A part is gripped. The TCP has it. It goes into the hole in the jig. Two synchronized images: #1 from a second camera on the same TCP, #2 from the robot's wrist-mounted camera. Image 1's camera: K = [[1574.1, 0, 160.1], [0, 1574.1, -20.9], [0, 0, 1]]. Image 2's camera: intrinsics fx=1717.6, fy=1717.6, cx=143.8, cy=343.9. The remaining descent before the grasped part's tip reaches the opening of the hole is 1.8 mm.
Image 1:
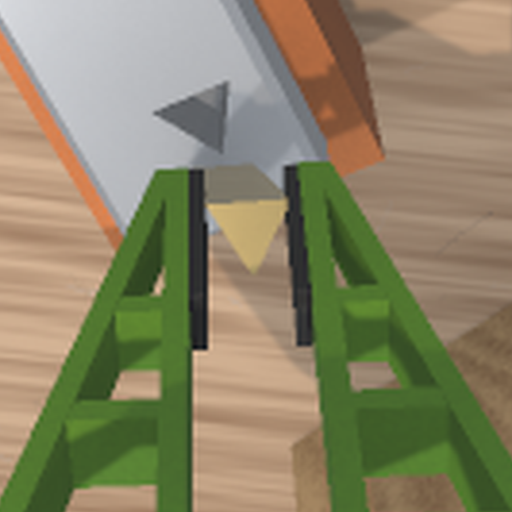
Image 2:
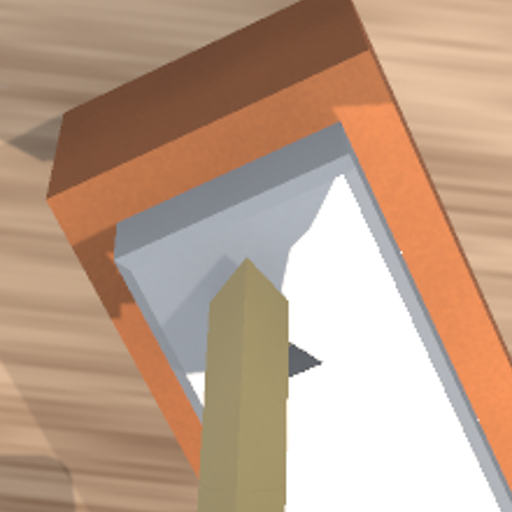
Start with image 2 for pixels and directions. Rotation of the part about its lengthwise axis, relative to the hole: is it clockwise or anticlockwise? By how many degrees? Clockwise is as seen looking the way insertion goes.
22° clockwise

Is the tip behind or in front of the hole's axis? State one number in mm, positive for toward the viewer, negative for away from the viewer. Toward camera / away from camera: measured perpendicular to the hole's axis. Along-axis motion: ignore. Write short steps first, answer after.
Image 2: tip at [248, 287], hole at [268, 359]
Image 1: tip at [220, 186], hole at [201, 116]
Let g be the gap along the axis, d the offset away from image 2's camera, and s the offset to the right in image 2
s ≈ -1.5 mm
In image 2 it looks -8.9 mm out along the axis: 0.43 g + 0.9 d + 0.01 s = -8.9
In image 1 it looks 10.0 mm out along the axis: 0.5 g - 0.86 d + 0.09 s = 10.0
Solving: g = 1.8 mm, d = -10.7 mm
Answer: 10.7

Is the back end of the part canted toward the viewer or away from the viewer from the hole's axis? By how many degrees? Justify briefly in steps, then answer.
Tip at [248, 287]
30 mm back along its center line: [240, 495]
If it were straight, that would be at [258, 399]
The difference has a component of 108.3 px away from the viewer
At about 8.17 px/mm, that's 108.3 / 8.17 = 13.3 mm
Its back end leans asin(13.3 / 30) = 26° that way, so its tip points toward the viewer
Answer: 26° away

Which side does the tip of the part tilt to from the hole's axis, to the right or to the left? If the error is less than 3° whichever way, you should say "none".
Right
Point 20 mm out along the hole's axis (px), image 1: [201, 193]
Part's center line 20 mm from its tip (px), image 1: [231, 201]
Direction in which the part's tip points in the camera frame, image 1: [-0.04, 0.03, 1.00]
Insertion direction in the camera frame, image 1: [0.02, -0.42, 0.91]
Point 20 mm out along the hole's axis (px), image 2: [276, 434]
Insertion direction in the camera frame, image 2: [0.02, -0.42, 0.91]
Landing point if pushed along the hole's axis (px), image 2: [248, 281]
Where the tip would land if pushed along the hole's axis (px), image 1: [219, 179]

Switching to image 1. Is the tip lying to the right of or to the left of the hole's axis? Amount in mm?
2.5 mm right

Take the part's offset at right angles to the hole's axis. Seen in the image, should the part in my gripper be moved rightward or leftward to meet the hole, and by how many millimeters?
Leftward, 2.5 mm

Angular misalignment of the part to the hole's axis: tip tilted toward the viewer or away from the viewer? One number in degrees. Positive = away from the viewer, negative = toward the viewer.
27

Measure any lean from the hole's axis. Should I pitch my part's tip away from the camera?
No.
